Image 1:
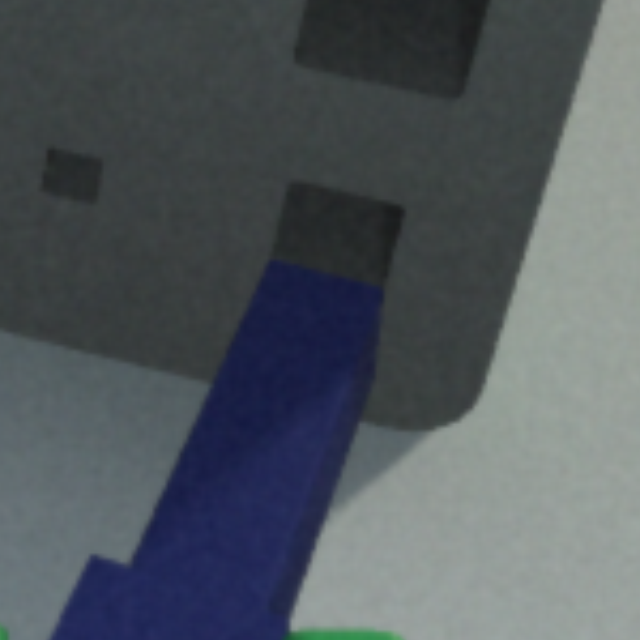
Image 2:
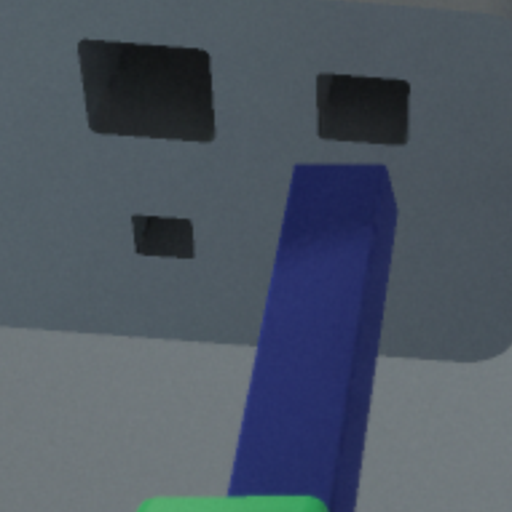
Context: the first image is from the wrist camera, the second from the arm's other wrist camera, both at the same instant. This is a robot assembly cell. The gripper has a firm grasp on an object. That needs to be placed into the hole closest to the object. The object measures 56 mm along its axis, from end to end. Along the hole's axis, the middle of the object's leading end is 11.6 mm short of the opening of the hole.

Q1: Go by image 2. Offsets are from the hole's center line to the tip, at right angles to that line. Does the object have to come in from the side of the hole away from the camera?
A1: Yes
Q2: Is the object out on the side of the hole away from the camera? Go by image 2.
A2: Yes
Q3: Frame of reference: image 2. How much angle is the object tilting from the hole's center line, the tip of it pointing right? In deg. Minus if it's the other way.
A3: -2.2
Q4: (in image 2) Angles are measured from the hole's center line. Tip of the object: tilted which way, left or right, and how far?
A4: 2.2° to the left
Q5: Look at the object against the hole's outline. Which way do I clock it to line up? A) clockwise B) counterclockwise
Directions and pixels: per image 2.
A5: A
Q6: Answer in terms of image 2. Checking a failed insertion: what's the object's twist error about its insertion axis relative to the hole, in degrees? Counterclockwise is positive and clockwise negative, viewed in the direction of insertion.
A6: 7.2°
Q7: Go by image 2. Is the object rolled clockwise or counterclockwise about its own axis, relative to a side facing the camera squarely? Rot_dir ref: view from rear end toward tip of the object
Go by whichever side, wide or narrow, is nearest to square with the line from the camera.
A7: counterclockwise
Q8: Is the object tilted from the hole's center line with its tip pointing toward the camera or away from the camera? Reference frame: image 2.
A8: toward
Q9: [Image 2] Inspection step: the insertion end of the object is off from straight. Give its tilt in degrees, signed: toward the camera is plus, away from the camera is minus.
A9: 10.7°
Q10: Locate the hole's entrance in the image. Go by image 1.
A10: [335, 238]
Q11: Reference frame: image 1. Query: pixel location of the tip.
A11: [321, 320]
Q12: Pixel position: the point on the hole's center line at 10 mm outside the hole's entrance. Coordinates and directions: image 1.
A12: [330, 310]
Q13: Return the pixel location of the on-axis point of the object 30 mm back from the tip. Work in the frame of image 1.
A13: [221, 568]
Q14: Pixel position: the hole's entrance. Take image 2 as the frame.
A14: [362, 110]
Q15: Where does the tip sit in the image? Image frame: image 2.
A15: [347, 189]
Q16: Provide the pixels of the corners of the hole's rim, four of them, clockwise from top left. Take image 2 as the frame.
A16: [316, 72], [409, 80], [407, 146], [317, 139]
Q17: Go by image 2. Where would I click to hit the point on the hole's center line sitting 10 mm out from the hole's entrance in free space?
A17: [349, 174]
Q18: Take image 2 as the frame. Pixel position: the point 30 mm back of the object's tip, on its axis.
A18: [300, 461]
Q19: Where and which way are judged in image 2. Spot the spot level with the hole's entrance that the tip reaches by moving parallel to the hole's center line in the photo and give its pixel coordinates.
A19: [363, 114]
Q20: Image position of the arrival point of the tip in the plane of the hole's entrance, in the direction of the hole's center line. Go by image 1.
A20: [327, 237]
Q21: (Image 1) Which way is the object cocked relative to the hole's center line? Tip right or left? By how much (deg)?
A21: right, 10.9°
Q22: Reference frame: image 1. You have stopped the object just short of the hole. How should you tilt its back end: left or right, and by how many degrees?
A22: Right, 10.9°
